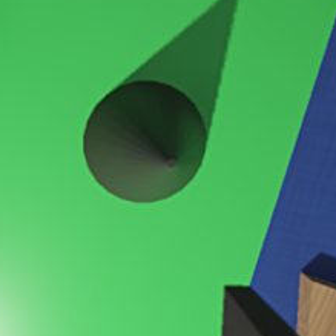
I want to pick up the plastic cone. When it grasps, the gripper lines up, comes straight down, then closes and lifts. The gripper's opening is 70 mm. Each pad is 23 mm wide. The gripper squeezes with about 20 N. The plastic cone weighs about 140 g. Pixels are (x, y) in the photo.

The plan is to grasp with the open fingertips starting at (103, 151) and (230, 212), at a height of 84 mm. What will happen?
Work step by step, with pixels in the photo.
Way in: clear.
Between the pads: nothing. They close 4 mm short of it.
Answer: The fingers miss it, and close on air.
